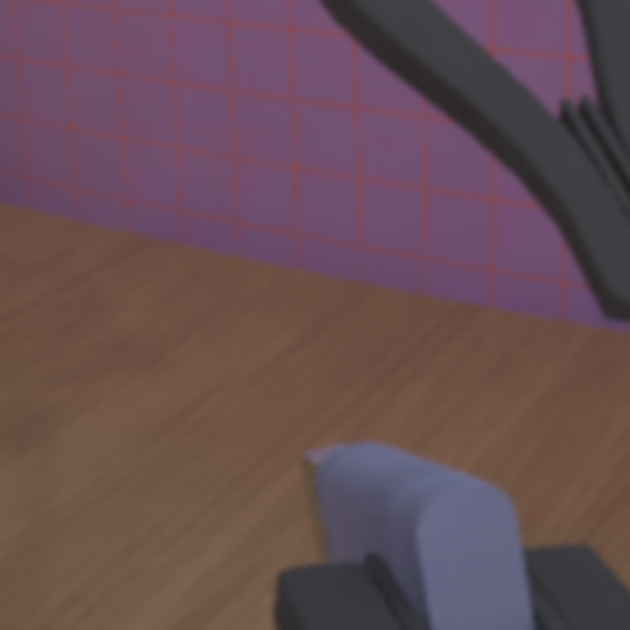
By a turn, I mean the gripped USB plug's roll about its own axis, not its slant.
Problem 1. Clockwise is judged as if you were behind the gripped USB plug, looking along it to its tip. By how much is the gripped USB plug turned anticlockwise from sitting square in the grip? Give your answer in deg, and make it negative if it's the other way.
+11
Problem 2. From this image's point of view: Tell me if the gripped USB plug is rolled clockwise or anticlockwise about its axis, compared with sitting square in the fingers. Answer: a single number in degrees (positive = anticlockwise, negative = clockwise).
+11
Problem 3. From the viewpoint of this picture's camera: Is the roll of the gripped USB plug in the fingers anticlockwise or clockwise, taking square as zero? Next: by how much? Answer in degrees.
anticlockwise, 11 deg
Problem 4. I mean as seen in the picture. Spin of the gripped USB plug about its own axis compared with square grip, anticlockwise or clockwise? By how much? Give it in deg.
anticlockwise, 11 deg
